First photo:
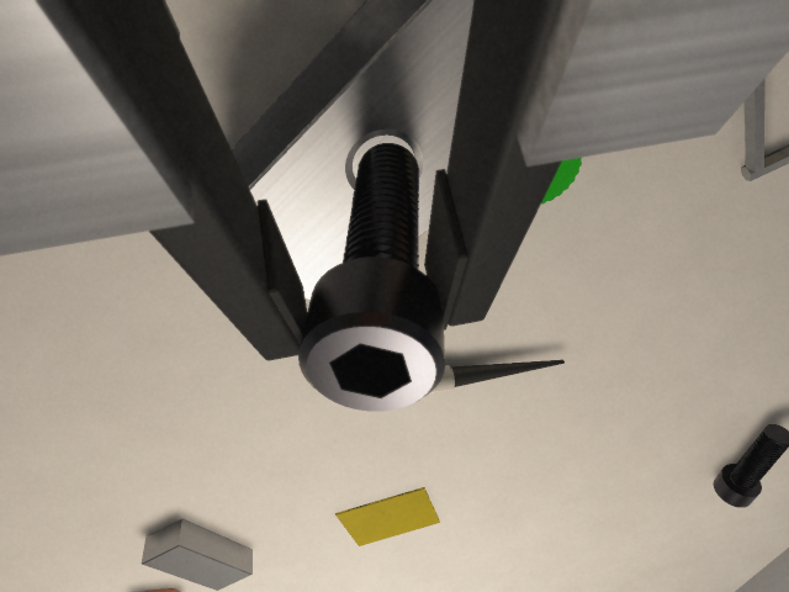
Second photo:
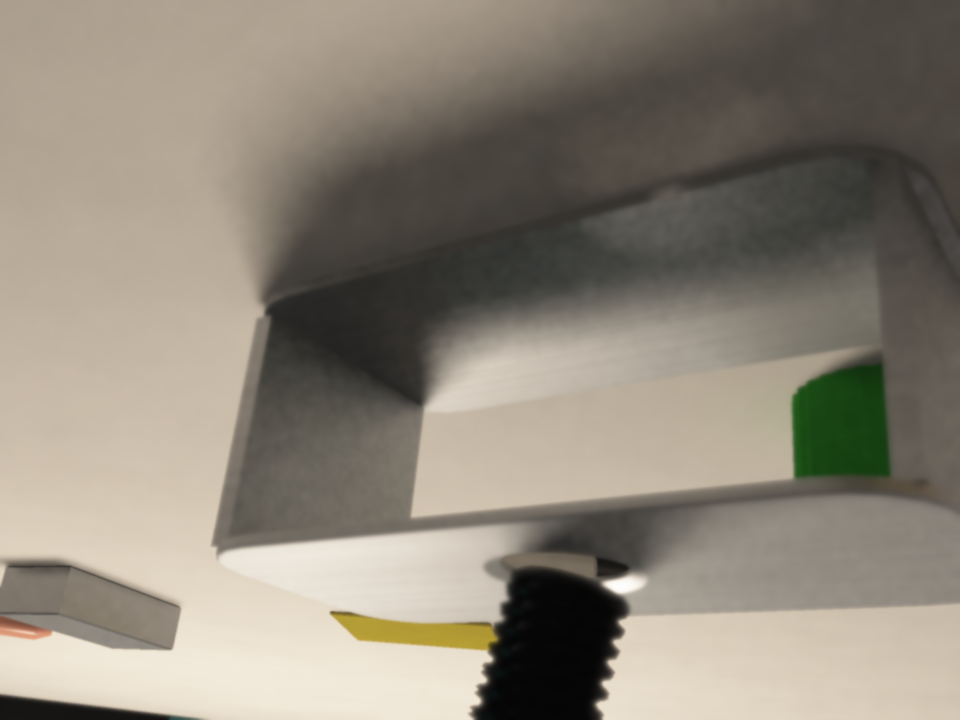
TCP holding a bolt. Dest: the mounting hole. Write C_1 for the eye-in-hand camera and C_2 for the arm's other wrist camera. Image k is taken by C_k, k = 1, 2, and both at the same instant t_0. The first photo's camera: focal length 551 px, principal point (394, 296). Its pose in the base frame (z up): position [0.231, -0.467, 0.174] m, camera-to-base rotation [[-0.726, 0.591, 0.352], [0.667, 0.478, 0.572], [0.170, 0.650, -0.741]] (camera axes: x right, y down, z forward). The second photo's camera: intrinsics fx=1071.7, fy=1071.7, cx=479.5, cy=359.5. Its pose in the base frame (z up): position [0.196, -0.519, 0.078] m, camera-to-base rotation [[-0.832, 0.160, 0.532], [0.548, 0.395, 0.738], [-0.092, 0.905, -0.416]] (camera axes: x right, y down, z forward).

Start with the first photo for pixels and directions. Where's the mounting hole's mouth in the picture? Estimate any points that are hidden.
(384, 166)
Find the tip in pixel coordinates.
(388, 169)
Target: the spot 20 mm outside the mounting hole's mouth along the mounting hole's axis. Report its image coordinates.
(397, 207)
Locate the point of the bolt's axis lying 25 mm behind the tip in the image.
(383, 225)
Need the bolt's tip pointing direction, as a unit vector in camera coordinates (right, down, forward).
[0.04, -0.67, 0.74]
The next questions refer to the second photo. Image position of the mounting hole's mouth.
(564, 574)
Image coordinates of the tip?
(570, 588)
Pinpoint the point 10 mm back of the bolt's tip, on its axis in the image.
(549, 666)
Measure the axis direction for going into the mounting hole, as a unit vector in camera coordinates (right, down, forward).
[0.09, -0.90, 0.42]
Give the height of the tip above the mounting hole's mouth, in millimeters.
1.6
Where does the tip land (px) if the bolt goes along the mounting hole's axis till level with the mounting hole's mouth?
(571, 575)
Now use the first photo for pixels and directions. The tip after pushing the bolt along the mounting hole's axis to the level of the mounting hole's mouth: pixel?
(387, 166)
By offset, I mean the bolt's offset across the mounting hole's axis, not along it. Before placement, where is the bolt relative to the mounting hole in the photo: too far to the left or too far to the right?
It's too far to the right.
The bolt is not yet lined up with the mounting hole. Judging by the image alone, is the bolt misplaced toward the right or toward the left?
Toward the right
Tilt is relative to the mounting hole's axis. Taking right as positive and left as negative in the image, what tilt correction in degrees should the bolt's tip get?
-11.6°
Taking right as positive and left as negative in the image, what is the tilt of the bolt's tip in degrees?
11.6°
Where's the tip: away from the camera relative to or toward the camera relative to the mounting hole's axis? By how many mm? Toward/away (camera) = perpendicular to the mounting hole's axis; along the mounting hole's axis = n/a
0.3 mm away
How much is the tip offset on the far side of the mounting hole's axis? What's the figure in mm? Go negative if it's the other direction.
0.3
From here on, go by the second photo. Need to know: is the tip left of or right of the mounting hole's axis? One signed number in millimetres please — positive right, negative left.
0.8
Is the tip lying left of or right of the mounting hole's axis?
Right
